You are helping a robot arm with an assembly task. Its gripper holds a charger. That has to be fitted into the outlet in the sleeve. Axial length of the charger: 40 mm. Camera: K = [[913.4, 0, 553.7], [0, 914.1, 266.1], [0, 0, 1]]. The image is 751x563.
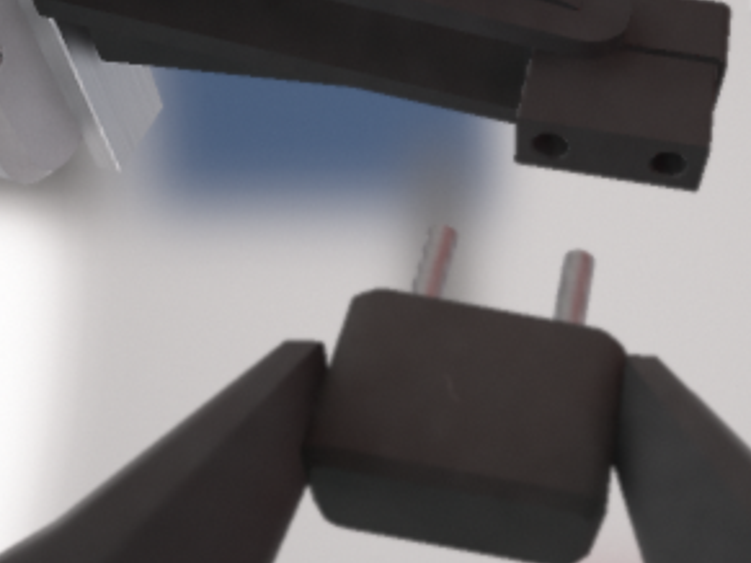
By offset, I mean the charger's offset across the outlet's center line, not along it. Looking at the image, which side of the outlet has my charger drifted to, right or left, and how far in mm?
Left, 11.6 mm
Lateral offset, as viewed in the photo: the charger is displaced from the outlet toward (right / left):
Left
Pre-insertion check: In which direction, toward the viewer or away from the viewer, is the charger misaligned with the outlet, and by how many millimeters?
Toward the viewer, 7.3 mm
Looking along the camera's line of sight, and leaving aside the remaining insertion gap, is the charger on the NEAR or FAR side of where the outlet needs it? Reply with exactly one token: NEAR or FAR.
NEAR
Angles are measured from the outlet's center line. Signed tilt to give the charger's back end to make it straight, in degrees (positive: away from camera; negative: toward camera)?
+3°
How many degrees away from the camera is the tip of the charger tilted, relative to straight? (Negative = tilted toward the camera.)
3°
